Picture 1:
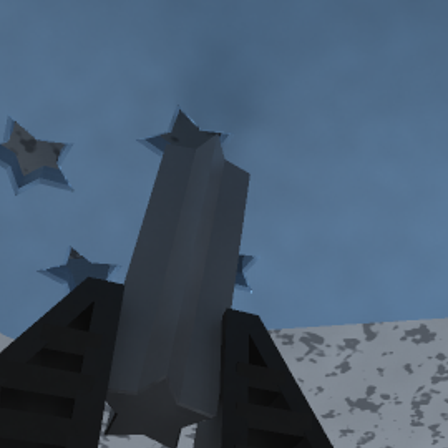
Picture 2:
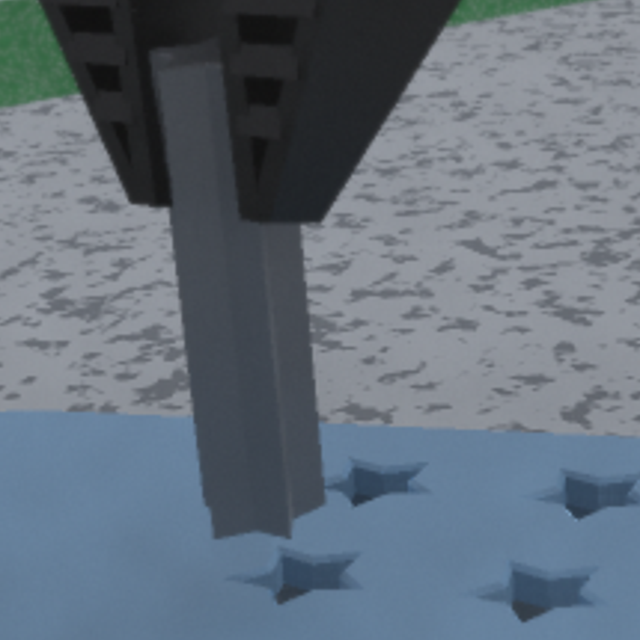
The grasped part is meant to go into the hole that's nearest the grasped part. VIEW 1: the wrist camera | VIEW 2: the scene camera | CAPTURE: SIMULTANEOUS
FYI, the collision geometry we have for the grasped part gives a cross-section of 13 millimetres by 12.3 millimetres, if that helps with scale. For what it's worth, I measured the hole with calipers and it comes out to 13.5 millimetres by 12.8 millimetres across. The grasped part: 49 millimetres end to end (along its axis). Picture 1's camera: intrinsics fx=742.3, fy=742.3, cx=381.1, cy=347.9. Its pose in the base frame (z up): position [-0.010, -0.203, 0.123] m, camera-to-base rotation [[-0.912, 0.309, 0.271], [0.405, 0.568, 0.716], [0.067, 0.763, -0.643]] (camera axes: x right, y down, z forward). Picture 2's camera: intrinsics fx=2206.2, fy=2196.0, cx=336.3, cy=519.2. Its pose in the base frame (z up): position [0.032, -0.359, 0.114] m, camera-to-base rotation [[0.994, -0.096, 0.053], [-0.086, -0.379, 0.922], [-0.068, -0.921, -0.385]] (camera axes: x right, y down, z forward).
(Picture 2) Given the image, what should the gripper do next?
Swing the grasped part's back end 5° further from the camera, pivoting on its tip. Roll it 27° anticlockwise, as seen from its back end. Move the grasped part 3.5 mm to the right. Then slide it straight in.
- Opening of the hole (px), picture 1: (189, 150)
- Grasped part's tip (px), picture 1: (205, 169)
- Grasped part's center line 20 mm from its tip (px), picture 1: (187, 249)
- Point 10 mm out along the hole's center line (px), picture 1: (183, 189)
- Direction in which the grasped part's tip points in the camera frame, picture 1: [-0.05, -0.71, 0.71]
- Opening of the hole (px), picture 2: (300, 573)
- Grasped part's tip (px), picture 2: (261, 515)
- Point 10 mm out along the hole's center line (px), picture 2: (293, 485)
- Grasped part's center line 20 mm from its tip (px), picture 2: (242, 338)
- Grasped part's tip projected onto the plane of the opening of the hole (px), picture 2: (266, 576)
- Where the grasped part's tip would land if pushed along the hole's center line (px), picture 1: (209, 143)
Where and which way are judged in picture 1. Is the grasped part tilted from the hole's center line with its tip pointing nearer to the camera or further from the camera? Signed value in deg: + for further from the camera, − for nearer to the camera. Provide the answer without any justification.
4
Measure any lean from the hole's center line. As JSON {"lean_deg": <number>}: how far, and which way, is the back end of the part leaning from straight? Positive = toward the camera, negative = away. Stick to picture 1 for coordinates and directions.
{"lean_deg": 4}
